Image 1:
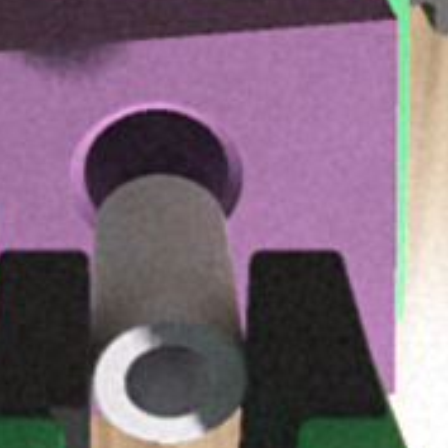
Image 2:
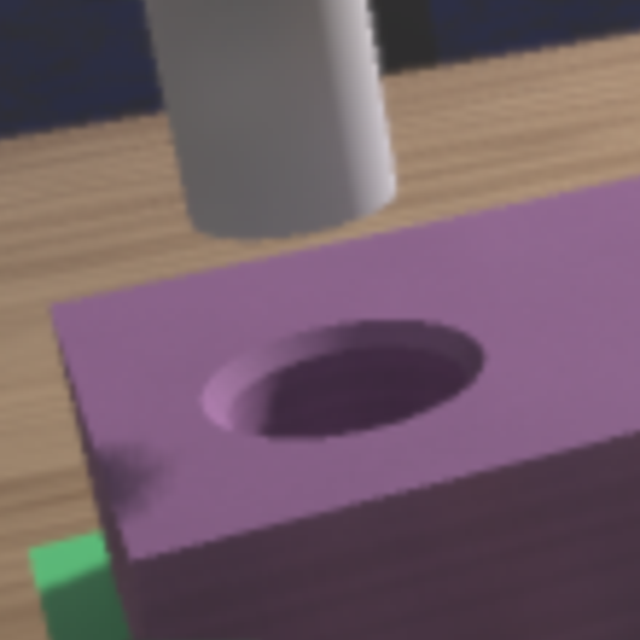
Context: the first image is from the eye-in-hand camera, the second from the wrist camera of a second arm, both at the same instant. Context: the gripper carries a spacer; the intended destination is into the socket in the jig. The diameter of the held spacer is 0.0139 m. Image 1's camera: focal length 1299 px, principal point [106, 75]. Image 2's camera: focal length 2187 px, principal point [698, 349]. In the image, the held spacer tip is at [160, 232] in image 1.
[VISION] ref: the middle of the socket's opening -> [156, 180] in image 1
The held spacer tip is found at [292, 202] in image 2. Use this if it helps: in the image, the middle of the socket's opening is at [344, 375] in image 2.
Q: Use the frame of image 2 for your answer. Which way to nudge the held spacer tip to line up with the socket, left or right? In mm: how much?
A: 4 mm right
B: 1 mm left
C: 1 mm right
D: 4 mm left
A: C

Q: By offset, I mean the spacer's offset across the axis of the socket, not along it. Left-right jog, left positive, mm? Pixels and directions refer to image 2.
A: -1 mm

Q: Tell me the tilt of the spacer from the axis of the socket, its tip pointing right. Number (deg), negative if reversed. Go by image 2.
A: 0.0

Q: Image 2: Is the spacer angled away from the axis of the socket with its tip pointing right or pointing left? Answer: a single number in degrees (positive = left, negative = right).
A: 0.0
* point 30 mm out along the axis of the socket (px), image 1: [167, 344]
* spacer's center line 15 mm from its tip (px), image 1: [165, 320]
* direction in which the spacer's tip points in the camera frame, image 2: [0.10, 0.91, 0.40]
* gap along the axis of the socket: 13 mm
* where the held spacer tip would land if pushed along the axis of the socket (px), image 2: [325, 380]
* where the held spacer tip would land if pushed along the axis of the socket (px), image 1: [156, 169]
